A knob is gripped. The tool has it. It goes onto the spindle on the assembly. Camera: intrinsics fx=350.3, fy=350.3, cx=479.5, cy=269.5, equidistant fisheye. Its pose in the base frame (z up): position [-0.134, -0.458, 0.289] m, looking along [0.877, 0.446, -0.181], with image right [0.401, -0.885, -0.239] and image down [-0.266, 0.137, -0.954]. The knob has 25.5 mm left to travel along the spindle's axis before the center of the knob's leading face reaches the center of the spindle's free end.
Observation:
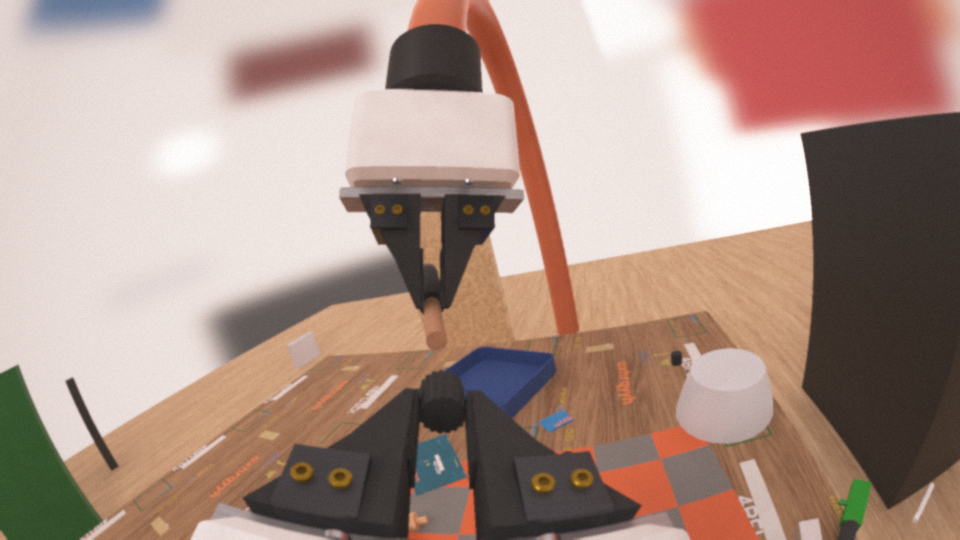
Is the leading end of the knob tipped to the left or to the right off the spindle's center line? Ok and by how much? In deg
right, 3°
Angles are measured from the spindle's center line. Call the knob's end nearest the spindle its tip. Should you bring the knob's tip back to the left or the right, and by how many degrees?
The left, 3°
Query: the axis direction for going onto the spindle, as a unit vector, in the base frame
[0.83, 0.55, 0.06]
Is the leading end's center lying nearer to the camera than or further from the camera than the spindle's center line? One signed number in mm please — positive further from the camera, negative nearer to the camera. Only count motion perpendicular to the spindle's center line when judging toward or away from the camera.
6
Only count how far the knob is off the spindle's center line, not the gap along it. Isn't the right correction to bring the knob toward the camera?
Yes
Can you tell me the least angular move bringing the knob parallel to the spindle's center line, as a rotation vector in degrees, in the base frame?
[-2, 2, 4]
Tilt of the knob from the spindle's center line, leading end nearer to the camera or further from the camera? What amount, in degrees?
nearer, 3°
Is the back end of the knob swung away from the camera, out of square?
Yes
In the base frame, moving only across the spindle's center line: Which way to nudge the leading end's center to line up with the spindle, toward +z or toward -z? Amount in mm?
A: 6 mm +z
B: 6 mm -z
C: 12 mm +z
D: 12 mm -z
A
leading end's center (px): (441, 388)
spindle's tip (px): (436, 341)
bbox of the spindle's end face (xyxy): [426, 331, 447, 350]
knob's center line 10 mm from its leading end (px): (442, 406)
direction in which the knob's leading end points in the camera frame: [-0.12, -0.26, 0.96]
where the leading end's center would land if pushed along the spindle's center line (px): (437, 354)
